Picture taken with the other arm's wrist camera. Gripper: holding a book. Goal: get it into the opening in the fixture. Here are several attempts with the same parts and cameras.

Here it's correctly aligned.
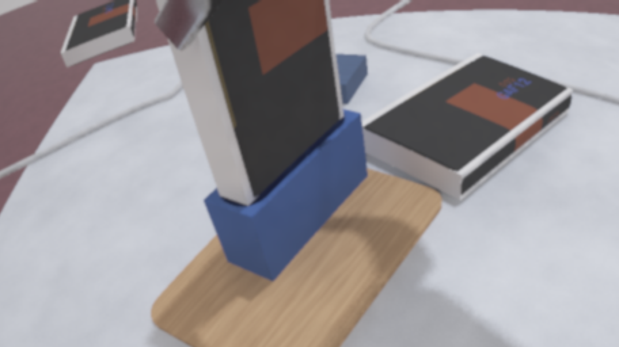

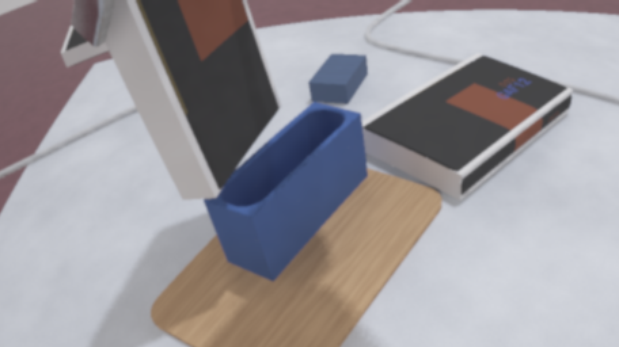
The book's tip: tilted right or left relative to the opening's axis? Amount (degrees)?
6° right
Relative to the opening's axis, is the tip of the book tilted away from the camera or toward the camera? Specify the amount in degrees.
7° toward

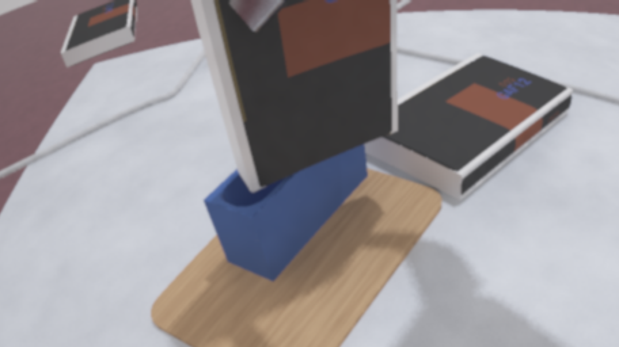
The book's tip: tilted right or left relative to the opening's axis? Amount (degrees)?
1° left
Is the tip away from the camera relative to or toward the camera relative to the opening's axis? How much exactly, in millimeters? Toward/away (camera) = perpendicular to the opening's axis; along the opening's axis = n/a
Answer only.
5.7 mm toward
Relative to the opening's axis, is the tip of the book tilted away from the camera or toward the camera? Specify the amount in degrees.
5° away
